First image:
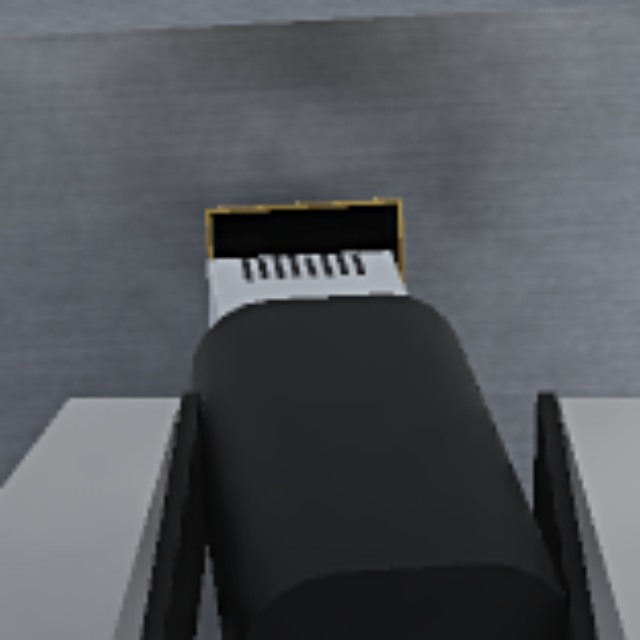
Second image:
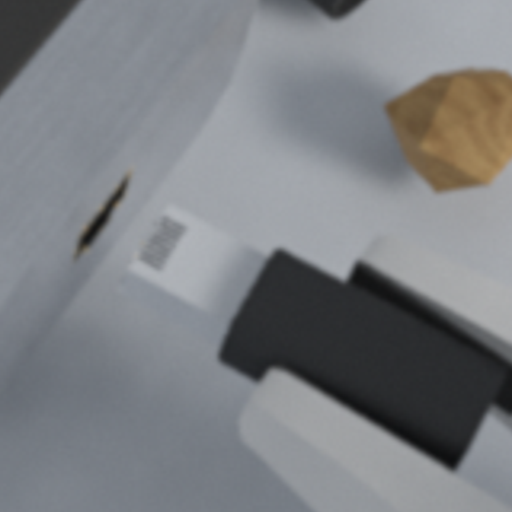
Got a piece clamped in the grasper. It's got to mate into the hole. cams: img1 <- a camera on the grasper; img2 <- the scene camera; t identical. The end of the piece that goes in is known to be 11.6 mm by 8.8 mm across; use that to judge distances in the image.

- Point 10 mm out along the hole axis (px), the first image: (311, 319)

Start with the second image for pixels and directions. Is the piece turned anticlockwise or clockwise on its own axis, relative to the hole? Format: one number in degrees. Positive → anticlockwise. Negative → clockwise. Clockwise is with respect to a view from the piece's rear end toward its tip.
-2

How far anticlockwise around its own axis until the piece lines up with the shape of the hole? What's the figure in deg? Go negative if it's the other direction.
2

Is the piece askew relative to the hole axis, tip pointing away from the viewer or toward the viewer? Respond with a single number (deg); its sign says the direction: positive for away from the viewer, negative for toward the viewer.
-2

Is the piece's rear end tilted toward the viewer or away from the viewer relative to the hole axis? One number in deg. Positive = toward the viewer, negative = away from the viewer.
-2
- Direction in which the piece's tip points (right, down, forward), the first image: [-0.13, -0.46, 0.88]
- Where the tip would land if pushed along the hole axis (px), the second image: (99, 219)
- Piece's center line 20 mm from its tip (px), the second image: (280, 321)
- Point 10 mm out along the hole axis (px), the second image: (166, 256)
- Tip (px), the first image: (299, 302)
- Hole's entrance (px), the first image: (306, 260)
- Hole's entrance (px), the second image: (102, 215)
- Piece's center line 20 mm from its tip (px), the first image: (337, 437)
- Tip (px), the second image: (143, 247)

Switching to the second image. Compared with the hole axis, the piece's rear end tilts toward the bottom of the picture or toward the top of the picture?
Up

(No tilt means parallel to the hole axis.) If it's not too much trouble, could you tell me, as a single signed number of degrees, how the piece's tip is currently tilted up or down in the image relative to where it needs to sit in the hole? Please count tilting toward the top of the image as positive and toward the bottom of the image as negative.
-4°
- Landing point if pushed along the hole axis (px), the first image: (296, 263)
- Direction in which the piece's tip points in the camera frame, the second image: [-0.85, -0.45, 0.25]

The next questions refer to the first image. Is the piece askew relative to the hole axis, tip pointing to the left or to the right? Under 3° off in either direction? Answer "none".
Left

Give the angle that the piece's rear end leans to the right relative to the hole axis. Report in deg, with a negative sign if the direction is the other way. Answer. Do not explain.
4
